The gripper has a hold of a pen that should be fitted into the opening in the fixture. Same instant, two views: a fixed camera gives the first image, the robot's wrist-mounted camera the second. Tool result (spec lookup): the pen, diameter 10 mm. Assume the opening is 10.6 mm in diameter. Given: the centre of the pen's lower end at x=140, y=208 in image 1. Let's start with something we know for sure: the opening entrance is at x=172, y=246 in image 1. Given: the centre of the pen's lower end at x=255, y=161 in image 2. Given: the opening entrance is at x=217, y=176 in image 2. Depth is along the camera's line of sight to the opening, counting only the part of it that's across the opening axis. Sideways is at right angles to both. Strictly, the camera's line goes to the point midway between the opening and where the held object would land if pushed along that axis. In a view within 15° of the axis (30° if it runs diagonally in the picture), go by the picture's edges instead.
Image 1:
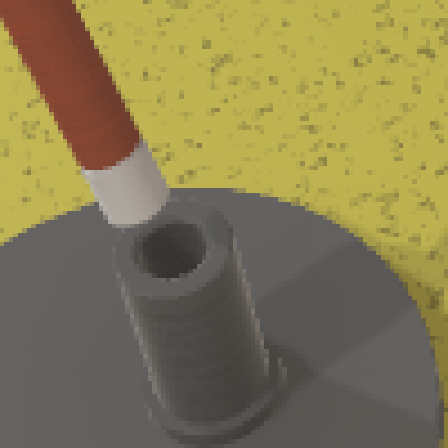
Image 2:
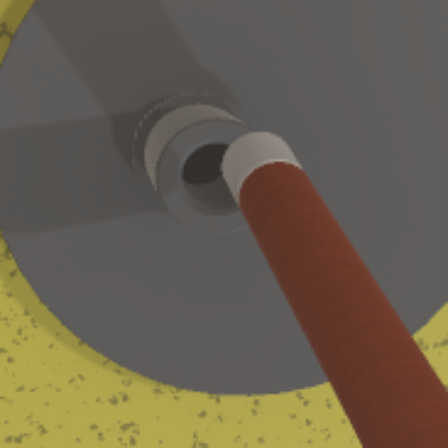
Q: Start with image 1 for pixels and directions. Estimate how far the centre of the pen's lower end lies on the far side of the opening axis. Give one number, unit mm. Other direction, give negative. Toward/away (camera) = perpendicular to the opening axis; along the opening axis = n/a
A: -5
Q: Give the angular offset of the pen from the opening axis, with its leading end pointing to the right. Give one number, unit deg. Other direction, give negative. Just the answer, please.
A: +9
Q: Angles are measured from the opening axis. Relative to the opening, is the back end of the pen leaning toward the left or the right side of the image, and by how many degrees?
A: Toward the left side, 9 degrees
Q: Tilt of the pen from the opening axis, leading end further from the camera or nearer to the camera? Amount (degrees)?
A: 16° nearer
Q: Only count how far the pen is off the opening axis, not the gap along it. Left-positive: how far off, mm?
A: 3 mm
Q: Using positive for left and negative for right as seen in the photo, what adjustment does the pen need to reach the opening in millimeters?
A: -3 mm
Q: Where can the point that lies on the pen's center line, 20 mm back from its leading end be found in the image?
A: x=86, y=104
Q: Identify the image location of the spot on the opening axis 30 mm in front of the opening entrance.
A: x=134, y=121
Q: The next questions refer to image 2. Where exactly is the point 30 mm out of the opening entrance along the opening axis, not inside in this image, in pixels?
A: x=241, y=203
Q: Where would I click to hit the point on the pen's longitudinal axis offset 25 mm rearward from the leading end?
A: x=300, y=238
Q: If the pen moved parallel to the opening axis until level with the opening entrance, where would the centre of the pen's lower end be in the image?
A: x=241, y=149
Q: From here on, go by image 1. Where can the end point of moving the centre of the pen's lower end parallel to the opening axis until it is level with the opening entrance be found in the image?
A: x=161, y=276
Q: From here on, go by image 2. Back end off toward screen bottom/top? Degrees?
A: Toward screen bottom, 18°
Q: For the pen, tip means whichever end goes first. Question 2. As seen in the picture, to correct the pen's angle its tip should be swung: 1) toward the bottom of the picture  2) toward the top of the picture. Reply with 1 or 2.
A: 1
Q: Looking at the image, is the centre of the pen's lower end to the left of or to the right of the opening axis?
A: right
